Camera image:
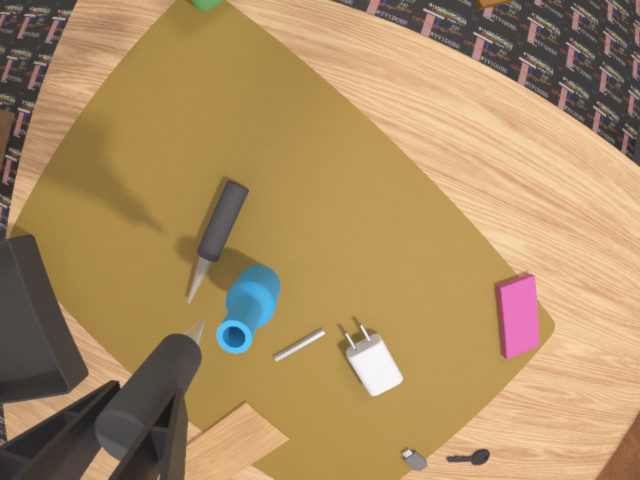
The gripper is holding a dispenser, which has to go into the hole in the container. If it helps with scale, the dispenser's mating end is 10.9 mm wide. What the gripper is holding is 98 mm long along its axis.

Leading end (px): (202, 321)
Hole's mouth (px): (234, 337)
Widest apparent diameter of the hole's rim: 24 px
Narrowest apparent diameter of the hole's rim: 21 px
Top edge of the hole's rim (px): (233, 326)
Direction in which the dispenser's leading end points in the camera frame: [-0.08, -0.09, 0.99]
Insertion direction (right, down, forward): [-0.02, -0.13, 0.99]
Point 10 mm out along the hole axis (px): (230, 345)
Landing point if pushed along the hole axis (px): (205, 317)
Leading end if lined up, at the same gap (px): (231, 341)
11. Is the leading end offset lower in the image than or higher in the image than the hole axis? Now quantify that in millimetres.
Higher, 10 mm
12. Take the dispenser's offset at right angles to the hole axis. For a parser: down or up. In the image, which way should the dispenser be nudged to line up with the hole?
down
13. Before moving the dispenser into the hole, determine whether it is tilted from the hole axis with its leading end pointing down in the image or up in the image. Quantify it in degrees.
Down, 2°
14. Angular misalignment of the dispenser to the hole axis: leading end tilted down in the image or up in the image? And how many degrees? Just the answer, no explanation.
Down, 2°
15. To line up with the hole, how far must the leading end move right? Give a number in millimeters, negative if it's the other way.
+14
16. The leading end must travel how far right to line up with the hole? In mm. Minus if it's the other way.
+14
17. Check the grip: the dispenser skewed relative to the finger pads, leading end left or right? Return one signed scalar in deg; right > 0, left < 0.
-3
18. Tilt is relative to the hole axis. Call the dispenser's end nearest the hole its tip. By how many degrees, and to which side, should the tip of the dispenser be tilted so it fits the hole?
3° to the right
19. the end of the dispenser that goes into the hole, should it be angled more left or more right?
right
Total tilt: 4°
